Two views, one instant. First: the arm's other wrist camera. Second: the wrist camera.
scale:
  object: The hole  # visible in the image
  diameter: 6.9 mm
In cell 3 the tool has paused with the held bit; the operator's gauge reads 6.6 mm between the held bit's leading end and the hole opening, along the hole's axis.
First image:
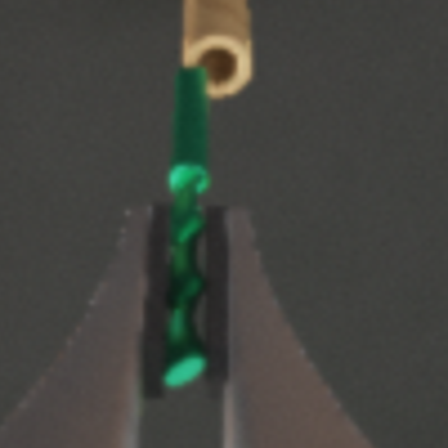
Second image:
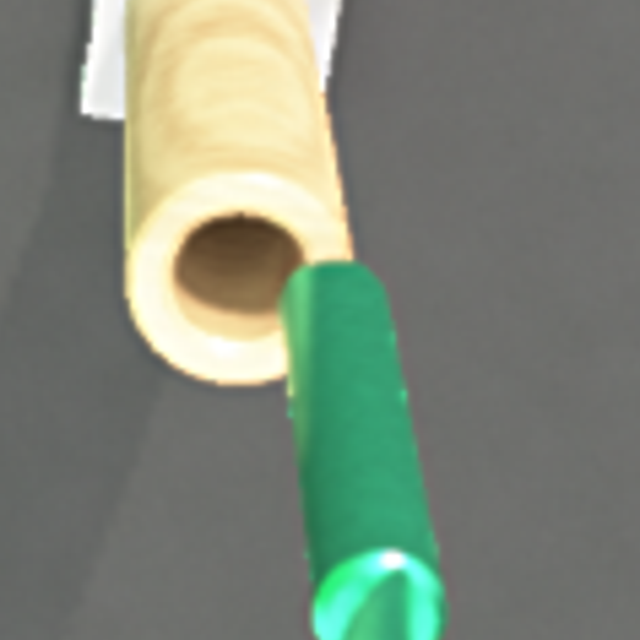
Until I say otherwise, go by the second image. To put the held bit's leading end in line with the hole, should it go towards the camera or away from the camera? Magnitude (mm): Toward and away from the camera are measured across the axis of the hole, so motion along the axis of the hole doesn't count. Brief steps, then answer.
The second image: leading end at [333, 304], hole at [240, 282]
The first image: leading end at [191, 77], hole at [217, 67]
Let g be the gap along the axis, d the offset away from the second image's camera, and s the offset to the right in the second image
s ≈ 4.3 mm
In the second image it looks 1.4 mm out along the axis: 0.38 g + 0.92 d - 0.03 s = 1.4
In the first image it looks 1.5 mm out along the axis: 0.44 g - 0.75 d - 0.5 s = 1.5
Solving: g = 6.5 mm, d = -1.0 mm
=> Away, 1.0 mm
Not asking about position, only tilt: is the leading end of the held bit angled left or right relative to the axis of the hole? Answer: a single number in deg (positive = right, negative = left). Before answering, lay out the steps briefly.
Leading end at [333, 304]
30 mm back along its center line: [378, 597]
If it were straight, that would be at [379, 596]
The difference has a component of 0.8 px left
At about 25.52 px/mm, that's 0.8 / 25.52 = 0.0 mm
Its back end leans asin(0.0 / 30) = 0° that way
=> 0
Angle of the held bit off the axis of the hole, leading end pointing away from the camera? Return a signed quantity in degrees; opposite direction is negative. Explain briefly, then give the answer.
If it were straight, the held bit would be seen about 23° from end-on
It's seen about 23° from end-on
Its back end leans 23 - 23 = 0°
=> 0
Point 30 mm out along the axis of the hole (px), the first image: [218, 159]
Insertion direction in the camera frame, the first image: [-0.01, -0.53, 0.85]
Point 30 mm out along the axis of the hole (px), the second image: [266, 556]
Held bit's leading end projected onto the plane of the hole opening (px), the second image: [324, 252]
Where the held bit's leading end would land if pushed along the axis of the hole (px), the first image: [192, 59]
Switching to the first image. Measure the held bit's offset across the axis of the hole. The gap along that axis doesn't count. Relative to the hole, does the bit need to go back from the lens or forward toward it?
Back from the lens, 1.4 mm.
